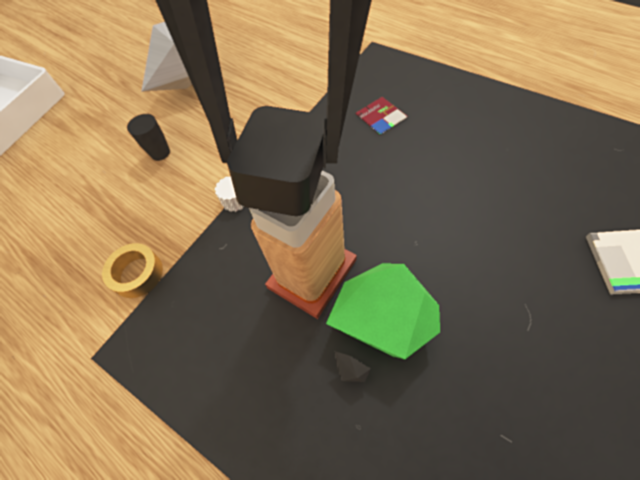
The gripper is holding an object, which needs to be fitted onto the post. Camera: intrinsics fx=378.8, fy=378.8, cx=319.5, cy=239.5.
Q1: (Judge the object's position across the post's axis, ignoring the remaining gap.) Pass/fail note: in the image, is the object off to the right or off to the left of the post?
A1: Off to the left

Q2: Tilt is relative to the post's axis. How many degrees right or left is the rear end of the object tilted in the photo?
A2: 6.7° right.

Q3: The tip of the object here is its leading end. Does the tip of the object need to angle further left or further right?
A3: Further right

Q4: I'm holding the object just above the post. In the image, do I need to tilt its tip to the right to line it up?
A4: Yes

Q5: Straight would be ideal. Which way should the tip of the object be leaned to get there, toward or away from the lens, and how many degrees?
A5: Away from the lens, 3.9°

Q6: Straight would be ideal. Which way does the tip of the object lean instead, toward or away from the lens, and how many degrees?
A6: Toward the lens, 3.9°

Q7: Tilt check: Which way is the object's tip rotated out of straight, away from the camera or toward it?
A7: The tip is rotated 3.9° toward the camera.

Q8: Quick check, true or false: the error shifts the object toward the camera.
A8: True

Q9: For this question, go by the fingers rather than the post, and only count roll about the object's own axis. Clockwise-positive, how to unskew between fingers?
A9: -13.1°

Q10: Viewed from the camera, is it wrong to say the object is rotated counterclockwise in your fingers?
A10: Yes

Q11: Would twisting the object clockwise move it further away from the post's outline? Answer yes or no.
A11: No
